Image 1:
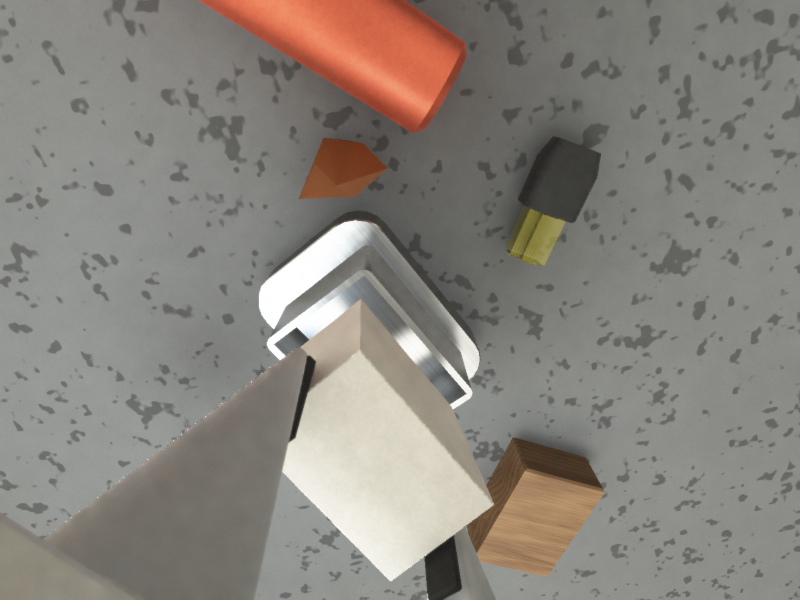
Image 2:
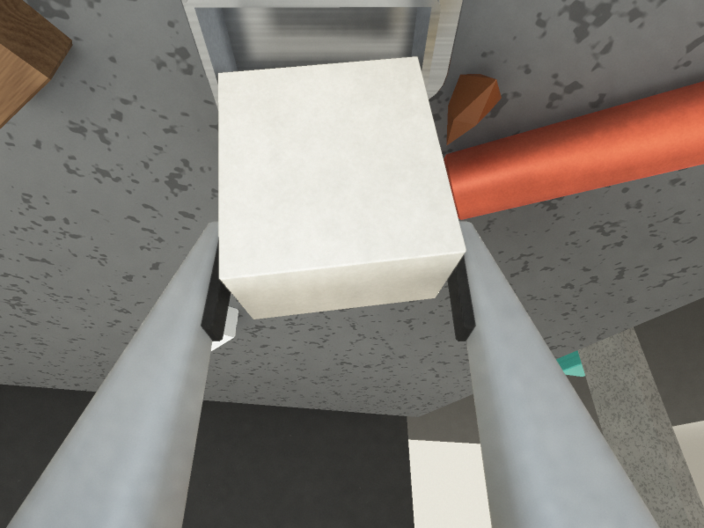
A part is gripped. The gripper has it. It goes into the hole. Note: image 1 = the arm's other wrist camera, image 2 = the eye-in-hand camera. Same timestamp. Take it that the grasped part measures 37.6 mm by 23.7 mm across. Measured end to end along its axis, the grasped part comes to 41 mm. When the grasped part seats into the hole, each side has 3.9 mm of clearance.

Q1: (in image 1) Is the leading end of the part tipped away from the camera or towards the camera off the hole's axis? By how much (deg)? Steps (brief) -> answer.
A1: If it were straight, the part would be seen about 33° from end-on
It's seen about 22° from end-on
Its tail end leans 33 - 22 = 11° towards the camera, so its leading end points away from the camera
Answer: away, 11 deg
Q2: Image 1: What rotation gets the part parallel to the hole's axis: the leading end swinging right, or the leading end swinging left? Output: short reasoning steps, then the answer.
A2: Leading end at [371, 382]
30 mm back along its center line: [374, 440]
If it were straight, that would be at [366, 466]
The difference has a component of 6.4 px right
At about 5.1 px/mm, that's 6.4 / 5.1 = 1.3 mm
Its tail end leans asin(1.3 / 30) = 2° that way, so its leading end points left
Answer: right
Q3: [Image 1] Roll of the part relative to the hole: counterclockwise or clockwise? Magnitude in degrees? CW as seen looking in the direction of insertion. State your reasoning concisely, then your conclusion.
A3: Across its leading end, its midline runs from [336, 410] to [407, 354]
Matched to the hole, that would run from [336, 410] to [407, 354]
So it's rolled about 0°
Answer: 0 deg
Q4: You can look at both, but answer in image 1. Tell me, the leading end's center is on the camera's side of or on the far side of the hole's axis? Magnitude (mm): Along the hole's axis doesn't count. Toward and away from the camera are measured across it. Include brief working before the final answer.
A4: Image 1: leading end at [371, 382], hole at [372, 369]
Image 2: leading end at [322, 109], hole at [318, 81]
Let g be the gap along the axis, d the offset away from image 1's camera, and s the offset to the right in image 1
s ≈ -0.1 mm
In image 1 it looks 3.2 mm out along the axis: 0.53 g + 0.85 d = 3.2
In image 2 it looks 5.4 mm out along the axis: 0.57 g - 0.47 d + 0.68 s = 5.4
Solving: g = 8.4 mm, d = -1.5 mm
Answer: camera's side, 1.5 mm
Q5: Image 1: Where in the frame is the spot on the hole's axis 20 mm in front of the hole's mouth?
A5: [370, 414]
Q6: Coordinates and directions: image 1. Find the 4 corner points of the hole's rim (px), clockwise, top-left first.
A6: [273, 344], [364, 275], [466, 393], [380, 449]
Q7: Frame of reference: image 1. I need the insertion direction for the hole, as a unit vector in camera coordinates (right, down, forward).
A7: [-0.02, -0.39, 0.92]
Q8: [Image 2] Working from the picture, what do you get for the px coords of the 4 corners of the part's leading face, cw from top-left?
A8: [218, 72], [417, 55], [401, 137], [247, 152]
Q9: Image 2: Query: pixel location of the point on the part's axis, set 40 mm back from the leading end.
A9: [344, 283]
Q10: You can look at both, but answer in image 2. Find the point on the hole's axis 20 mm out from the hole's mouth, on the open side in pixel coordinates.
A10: [314, 143]
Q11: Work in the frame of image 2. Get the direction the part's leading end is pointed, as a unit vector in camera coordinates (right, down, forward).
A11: [-0.12, -0.92, 0.37]
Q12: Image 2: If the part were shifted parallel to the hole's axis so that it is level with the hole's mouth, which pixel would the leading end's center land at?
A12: [323, 85]
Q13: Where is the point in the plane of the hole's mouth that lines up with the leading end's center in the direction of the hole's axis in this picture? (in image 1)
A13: [372, 365]
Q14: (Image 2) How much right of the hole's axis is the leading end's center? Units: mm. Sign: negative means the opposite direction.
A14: 1.2
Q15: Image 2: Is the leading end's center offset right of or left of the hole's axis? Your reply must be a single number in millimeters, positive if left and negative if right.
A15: -1.2
